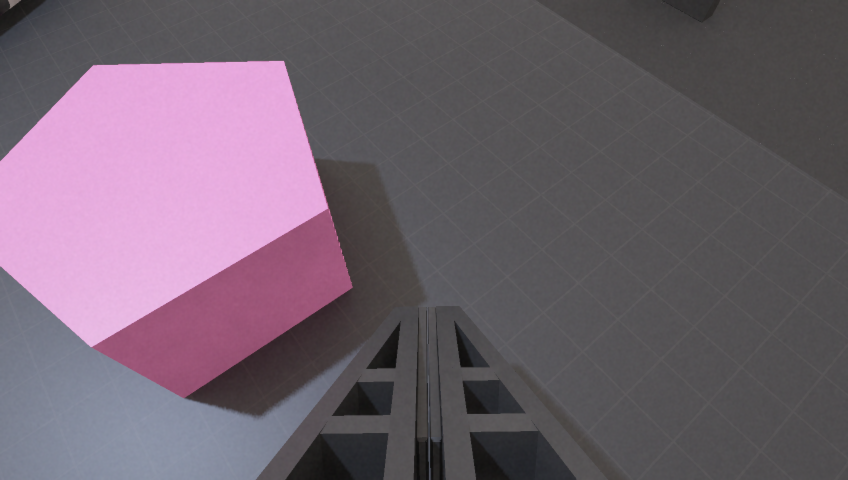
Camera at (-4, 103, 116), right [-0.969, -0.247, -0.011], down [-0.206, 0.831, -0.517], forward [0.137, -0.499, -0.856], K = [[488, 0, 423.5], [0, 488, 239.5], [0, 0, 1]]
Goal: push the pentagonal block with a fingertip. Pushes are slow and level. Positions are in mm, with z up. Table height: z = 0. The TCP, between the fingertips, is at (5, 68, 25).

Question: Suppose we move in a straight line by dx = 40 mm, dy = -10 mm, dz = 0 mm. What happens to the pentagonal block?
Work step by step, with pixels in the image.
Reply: The push goes from (427, 326) to (263, 241).
In the image, it goes mostly left.
The center of mass is at (189, 213). Projected to the push's height, it's at (178, 197).
The push's line passes through the center of mass.
Pushing left, through the center of mass, slides it with almost no turn.
Answer: It slides along with almost no turn.
